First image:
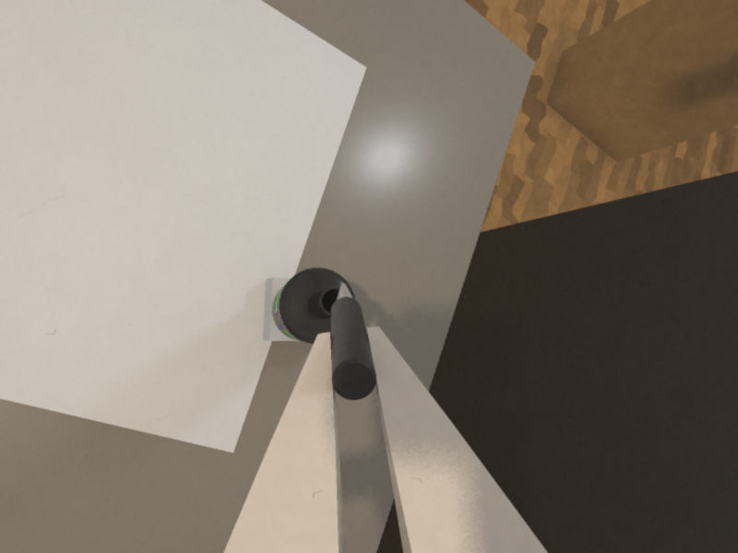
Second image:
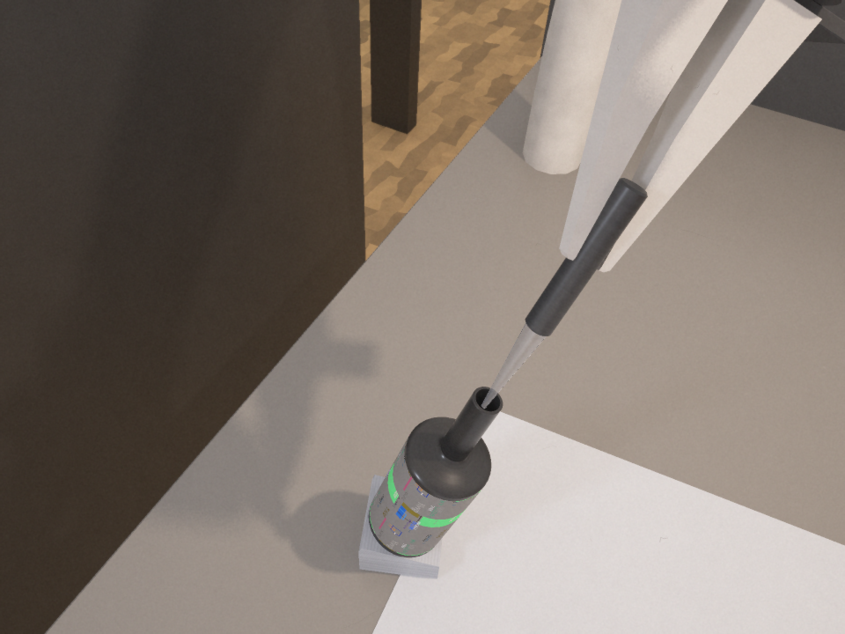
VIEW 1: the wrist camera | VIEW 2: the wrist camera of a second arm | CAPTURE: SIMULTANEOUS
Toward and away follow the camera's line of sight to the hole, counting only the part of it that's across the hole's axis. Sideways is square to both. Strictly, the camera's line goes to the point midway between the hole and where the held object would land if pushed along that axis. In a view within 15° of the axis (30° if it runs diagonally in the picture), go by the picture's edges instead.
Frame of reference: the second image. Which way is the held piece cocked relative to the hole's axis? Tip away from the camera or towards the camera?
Towards
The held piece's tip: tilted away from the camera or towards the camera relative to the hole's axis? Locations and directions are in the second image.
Towards
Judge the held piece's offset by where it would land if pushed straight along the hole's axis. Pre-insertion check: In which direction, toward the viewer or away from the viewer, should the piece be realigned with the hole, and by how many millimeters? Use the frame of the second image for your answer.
Away from the viewer, 9.3 mm
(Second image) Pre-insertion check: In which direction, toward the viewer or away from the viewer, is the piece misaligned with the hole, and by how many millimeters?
Toward the viewer, 9.3 mm
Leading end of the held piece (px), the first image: (343, 285)
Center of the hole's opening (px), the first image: (333, 301)
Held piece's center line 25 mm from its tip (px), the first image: (344, 296)
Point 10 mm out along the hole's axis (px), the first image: (336, 300)
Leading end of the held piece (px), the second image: (483, 406)
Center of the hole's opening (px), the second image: (488, 400)
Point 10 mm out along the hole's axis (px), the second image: (495, 389)
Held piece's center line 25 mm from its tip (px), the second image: (509, 368)
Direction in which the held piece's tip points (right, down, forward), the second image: [-0.44, 0.77, 0.46]
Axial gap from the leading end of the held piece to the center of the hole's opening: 5.2 mm
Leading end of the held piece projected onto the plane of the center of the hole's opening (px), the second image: (479, 412)
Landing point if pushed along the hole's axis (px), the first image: (341, 285)
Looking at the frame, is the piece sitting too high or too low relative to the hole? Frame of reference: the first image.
Too high
